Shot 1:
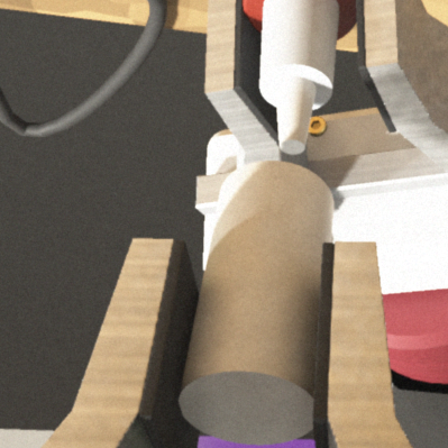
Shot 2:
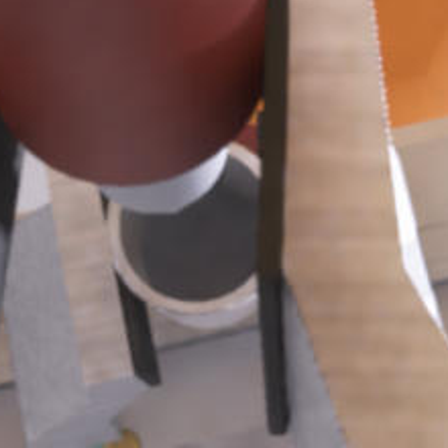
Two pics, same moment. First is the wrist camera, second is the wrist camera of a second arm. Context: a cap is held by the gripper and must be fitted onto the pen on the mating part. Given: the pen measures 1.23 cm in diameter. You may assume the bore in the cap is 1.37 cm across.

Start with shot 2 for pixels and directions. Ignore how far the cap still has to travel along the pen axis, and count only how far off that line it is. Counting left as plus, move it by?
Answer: 1.6 mm
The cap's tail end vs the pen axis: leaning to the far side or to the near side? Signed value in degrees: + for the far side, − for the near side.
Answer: 13
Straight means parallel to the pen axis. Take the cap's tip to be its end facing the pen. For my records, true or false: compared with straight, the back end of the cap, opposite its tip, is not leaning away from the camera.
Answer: False
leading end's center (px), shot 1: (277, 201)
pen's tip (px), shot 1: (292, 147)
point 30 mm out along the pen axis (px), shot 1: (279, 338)
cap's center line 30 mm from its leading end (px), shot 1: (252, 383)
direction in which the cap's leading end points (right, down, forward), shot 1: [0.04, -0.74, 0.67]
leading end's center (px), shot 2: (196, 223)
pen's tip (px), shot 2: (168, 192)
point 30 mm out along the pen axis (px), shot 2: (195, 293)
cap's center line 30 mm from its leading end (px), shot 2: (207, 250)
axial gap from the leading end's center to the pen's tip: 9.3 mm
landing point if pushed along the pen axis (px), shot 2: (187, 187)
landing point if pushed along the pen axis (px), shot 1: (281, 147)
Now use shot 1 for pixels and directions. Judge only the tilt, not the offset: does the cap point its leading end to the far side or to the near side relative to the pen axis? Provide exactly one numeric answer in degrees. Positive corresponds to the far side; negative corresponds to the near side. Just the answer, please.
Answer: 13
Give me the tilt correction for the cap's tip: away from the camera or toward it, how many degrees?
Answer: Toward the camera, 13°
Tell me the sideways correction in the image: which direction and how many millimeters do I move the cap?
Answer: Right, 1.6 mm
